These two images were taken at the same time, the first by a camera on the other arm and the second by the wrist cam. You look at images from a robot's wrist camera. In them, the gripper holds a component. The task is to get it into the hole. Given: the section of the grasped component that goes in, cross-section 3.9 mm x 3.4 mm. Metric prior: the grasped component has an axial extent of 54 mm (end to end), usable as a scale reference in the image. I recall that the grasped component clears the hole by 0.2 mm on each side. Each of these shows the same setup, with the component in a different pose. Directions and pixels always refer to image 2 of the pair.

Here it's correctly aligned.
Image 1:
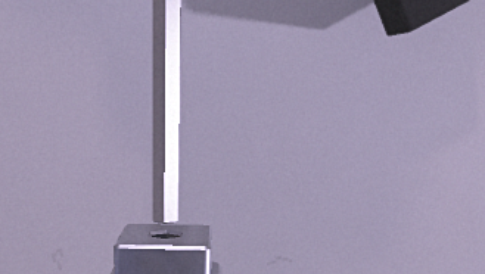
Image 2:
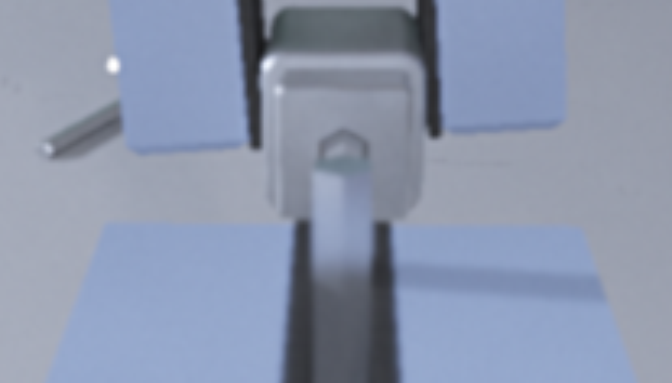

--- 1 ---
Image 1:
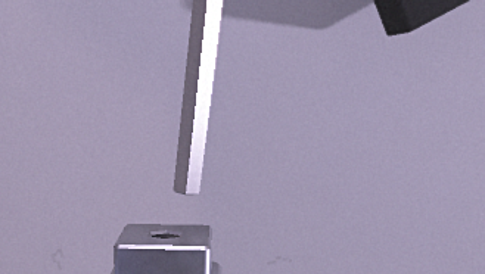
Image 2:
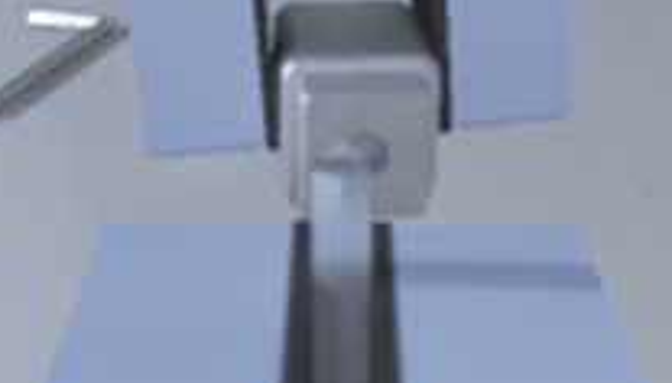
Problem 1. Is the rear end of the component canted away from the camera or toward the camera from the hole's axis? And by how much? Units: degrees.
4.7° toward
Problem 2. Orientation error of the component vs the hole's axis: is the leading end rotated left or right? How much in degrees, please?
4.5° right
